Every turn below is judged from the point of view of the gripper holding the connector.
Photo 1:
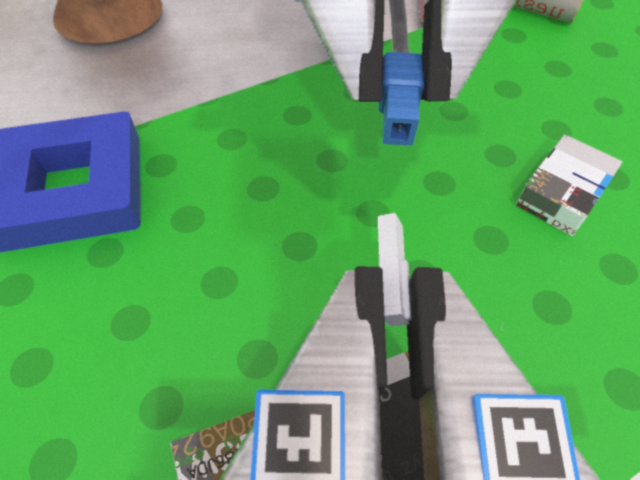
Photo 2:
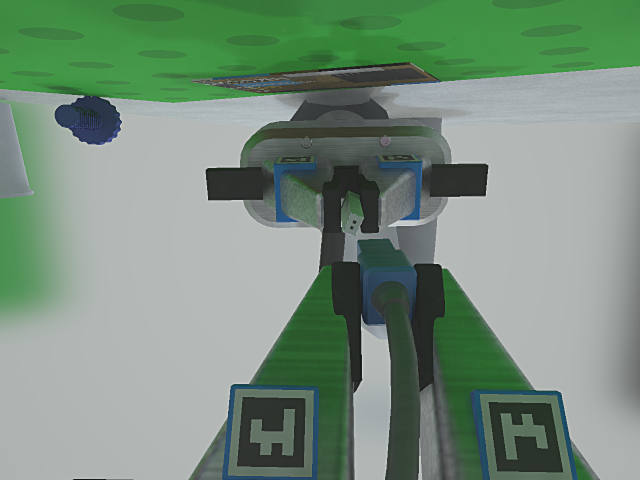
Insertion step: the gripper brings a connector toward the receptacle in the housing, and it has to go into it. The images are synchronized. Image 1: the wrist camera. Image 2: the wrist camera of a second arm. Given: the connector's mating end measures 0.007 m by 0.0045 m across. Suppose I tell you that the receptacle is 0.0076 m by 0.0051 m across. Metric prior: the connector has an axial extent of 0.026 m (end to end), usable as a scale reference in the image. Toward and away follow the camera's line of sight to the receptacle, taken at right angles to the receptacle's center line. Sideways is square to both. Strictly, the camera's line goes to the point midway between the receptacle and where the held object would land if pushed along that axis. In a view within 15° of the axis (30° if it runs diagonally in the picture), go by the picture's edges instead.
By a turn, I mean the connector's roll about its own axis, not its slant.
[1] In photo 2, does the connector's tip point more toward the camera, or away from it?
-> Toward

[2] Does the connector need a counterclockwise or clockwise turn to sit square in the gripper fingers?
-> Clockwise
